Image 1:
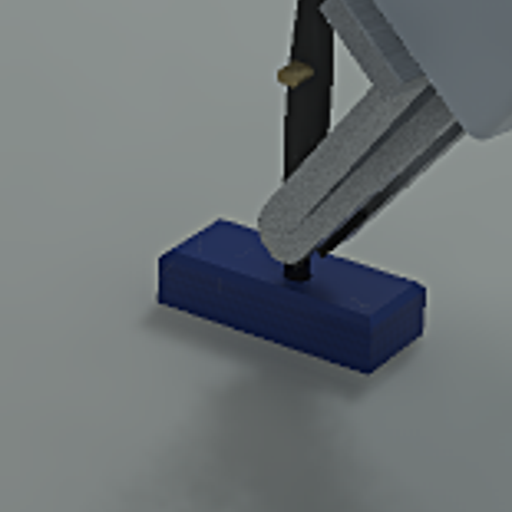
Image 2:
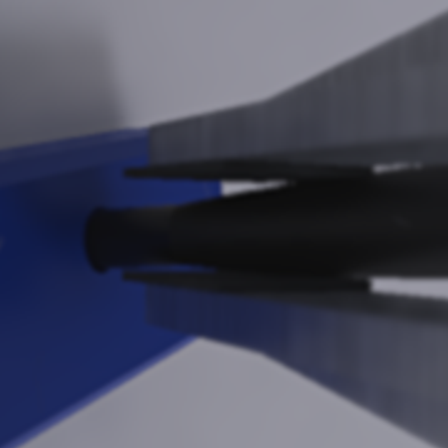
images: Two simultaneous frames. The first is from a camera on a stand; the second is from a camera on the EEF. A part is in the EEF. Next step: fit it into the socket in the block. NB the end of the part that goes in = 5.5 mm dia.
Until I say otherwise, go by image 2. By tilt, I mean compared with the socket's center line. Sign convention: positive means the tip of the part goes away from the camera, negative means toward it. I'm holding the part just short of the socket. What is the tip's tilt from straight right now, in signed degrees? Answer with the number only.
2
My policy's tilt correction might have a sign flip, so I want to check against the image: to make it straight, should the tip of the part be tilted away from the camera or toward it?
The tip should be tilted toward the camera.
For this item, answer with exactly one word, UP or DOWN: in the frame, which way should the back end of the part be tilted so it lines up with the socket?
DOWN
